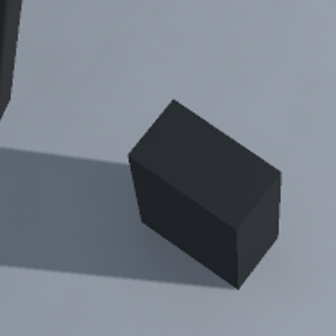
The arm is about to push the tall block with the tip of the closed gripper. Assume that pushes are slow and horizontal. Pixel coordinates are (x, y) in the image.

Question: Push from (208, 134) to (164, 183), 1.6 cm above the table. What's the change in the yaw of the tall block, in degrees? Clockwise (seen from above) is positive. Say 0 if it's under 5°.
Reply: -31
